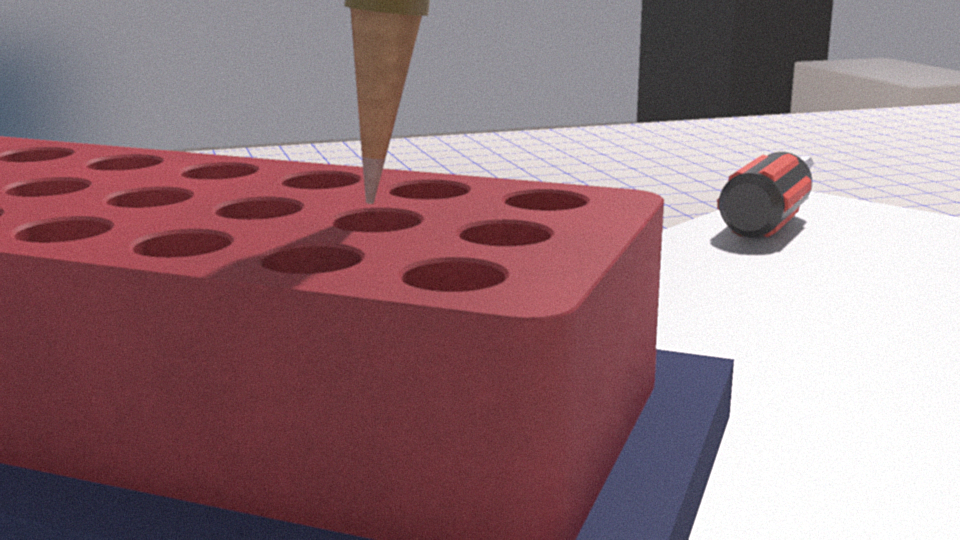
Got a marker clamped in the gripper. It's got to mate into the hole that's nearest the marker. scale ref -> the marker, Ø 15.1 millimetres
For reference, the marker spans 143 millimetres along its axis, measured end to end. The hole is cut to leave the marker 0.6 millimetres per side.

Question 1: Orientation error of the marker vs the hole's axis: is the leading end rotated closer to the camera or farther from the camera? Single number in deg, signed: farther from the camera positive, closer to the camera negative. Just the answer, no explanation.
-1

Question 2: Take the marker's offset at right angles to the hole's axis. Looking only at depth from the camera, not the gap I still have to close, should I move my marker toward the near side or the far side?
Toward the near side.

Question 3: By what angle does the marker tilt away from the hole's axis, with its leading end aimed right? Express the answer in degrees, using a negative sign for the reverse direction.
-7
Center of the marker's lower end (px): (369, 202)
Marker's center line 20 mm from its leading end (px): (379, 96)
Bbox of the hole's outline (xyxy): [332, 208, 421, 231]
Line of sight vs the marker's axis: 77°
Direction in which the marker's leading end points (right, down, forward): [-0.11, 0.96, 0.27]
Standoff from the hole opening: 1.9 mm
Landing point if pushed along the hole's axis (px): (370, 212)
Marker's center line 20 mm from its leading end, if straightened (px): (366, 96)
